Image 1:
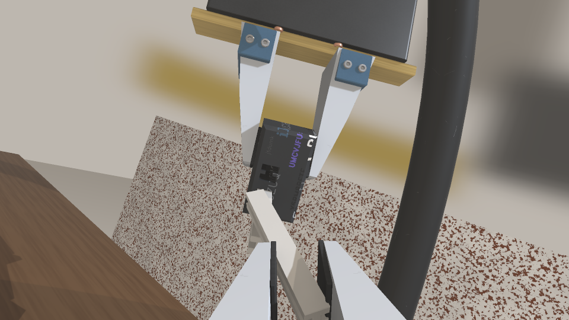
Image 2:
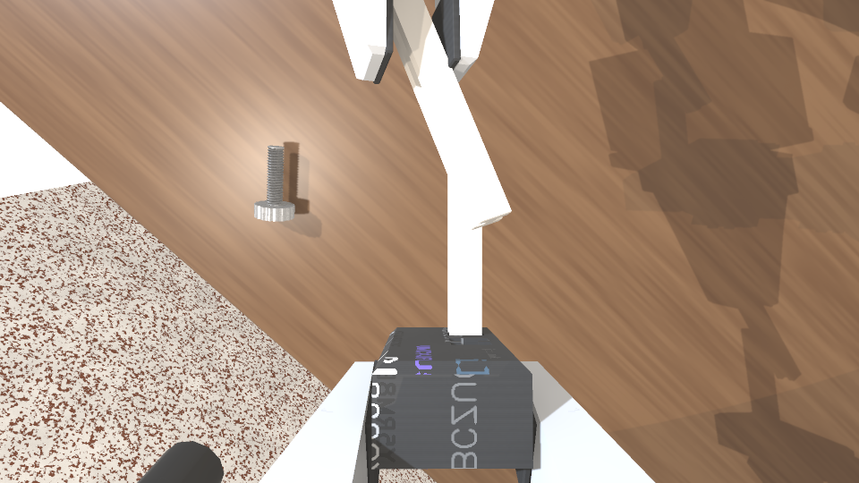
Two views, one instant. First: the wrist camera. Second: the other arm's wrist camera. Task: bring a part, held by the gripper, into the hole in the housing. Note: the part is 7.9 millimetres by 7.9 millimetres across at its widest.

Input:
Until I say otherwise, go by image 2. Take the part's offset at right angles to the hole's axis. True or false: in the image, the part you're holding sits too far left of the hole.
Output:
False
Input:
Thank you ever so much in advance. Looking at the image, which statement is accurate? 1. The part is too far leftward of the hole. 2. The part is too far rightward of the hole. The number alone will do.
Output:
2
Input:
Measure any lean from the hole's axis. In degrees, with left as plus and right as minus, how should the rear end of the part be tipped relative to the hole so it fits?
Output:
-22°
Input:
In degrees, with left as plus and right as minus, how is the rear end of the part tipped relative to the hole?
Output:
+22°
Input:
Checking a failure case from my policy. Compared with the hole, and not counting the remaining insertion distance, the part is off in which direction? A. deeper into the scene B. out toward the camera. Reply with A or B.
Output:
A
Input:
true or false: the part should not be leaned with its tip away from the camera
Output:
false
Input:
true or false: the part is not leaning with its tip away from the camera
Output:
true
